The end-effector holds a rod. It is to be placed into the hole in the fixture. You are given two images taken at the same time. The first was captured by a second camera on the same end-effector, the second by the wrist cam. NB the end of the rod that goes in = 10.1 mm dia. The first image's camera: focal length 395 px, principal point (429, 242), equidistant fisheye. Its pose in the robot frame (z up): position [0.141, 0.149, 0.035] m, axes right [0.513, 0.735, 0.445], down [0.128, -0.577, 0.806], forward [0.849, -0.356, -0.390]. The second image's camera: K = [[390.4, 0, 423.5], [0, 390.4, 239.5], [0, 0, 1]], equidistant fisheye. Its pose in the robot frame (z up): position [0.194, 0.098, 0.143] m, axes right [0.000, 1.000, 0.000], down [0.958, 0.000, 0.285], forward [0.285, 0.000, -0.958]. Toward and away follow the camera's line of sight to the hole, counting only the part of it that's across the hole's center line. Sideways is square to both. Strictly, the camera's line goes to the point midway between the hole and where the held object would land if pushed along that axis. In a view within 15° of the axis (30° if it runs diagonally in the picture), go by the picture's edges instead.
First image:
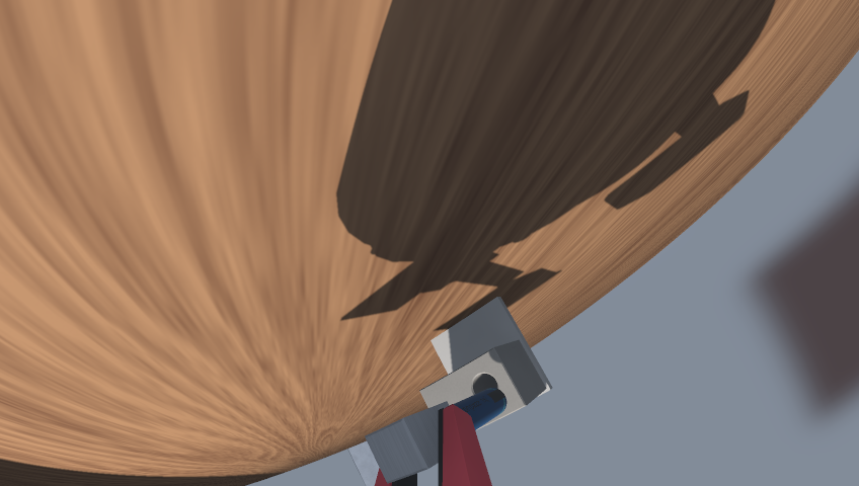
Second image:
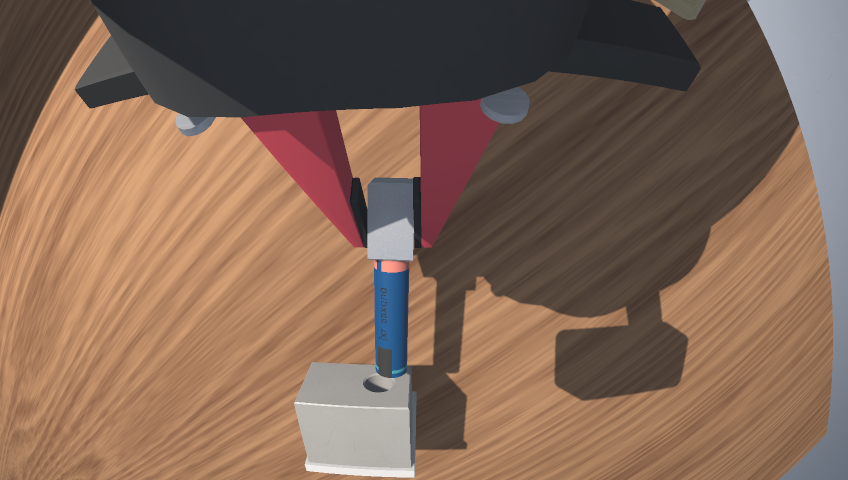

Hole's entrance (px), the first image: (484, 386)
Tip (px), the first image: (493, 401)
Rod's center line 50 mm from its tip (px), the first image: (417, 441)
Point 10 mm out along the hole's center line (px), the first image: (473, 392)
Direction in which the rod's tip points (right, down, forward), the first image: [0.49, 0.16, 0.85]
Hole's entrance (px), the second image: (379, 382)
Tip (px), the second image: (391, 368)
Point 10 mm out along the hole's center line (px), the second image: (377, 359)
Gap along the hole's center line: 10 mm
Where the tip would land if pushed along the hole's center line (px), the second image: (392, 393)
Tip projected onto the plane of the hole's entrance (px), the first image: (503, 395)

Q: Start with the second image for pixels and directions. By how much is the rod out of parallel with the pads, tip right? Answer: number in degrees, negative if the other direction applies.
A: -2

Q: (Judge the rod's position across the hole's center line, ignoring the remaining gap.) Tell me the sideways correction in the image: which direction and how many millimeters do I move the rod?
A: Left, 4 mm

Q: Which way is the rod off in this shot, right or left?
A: It's off to the right.

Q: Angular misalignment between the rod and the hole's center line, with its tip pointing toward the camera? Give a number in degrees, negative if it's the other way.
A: +1

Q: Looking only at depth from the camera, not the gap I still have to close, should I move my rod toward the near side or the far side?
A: Toward the far side.

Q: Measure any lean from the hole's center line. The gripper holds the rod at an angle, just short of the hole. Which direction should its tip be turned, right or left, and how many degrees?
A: Right, 2 degrees

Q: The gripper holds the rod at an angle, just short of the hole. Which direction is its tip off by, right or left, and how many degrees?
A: Left, 2 degrees

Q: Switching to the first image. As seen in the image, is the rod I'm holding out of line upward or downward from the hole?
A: downward
